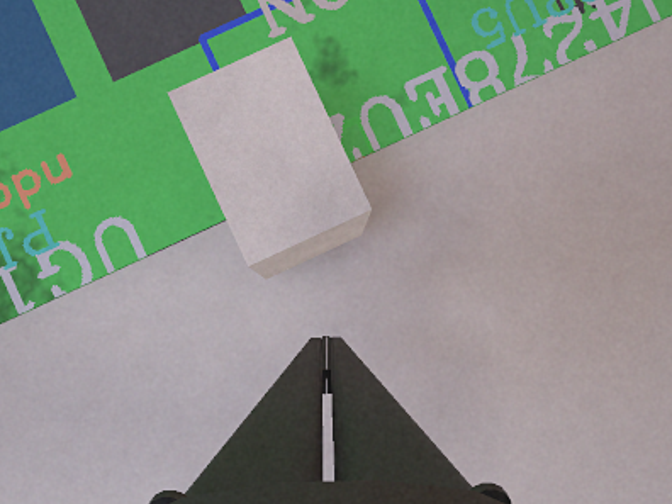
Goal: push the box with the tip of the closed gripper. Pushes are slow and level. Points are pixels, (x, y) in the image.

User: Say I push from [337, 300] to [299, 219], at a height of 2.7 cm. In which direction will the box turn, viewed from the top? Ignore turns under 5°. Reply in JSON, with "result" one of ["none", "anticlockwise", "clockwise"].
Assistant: {"result": "none"}
